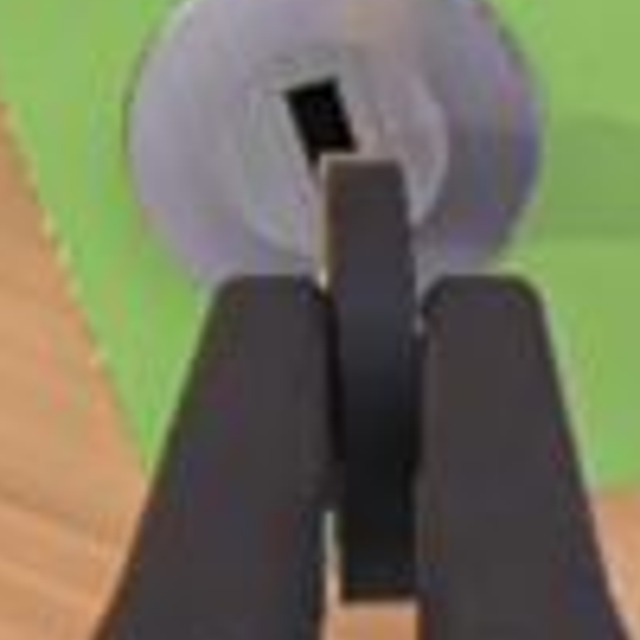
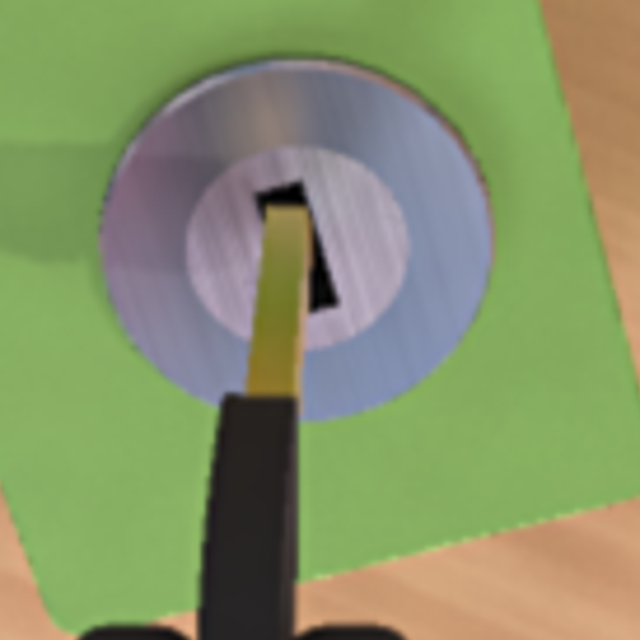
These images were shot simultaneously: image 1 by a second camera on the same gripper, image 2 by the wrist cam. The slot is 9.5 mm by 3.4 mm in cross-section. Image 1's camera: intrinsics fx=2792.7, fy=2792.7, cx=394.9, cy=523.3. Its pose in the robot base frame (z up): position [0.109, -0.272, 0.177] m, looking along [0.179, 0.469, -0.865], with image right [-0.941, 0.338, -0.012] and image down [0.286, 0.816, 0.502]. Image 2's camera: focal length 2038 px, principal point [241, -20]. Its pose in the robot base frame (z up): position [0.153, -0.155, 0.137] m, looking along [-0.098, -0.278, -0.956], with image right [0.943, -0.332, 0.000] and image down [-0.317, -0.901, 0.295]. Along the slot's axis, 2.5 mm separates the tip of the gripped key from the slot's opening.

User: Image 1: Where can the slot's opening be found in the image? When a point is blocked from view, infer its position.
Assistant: [331, 150]
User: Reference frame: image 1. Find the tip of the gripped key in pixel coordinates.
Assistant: [339, 191]
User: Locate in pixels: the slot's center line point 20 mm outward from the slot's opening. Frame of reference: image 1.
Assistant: [319, 286]
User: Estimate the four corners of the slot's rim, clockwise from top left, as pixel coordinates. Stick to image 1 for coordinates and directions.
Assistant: [282, 89], [334, 75], [378, 210], [327, 224]
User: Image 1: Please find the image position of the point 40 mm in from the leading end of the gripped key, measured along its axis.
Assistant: [373, 409]
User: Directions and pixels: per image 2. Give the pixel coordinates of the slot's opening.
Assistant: [297, 249]
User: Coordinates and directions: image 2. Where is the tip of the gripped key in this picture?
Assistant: [289, 241]
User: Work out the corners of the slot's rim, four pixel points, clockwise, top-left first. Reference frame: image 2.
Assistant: [252, 192], [302, 179], [340, 305], [292, 318]
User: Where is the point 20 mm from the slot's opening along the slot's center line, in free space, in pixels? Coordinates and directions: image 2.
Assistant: [306, 397]
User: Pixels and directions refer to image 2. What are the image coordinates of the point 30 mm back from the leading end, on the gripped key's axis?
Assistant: [259, 552]
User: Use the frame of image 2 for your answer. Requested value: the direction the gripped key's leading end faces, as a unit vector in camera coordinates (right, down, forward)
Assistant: [0.07, -0.42, 0.90]
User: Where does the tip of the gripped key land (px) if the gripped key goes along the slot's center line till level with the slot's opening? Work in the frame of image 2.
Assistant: [288, 225]
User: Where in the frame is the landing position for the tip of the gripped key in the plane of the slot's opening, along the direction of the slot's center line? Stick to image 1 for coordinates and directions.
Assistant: [340, 176]
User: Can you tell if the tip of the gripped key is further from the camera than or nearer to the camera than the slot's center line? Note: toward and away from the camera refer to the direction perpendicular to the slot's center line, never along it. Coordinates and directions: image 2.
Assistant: Nearer
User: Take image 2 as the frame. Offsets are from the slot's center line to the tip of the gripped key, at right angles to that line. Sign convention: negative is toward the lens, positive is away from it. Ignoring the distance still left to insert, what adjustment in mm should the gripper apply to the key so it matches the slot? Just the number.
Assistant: 2
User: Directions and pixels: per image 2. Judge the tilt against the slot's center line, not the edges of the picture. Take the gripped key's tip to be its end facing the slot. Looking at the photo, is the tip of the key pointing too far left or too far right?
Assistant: It's pointing too far right.
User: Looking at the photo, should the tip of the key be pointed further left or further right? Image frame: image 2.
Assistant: It should be pointed further left.
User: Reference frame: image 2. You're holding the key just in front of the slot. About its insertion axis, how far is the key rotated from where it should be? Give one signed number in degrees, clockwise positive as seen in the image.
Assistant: +16°
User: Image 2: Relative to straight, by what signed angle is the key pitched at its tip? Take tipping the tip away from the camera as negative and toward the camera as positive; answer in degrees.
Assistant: +8°
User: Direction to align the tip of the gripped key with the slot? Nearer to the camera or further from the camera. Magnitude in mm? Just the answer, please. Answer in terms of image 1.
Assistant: Nearer, 2 mm
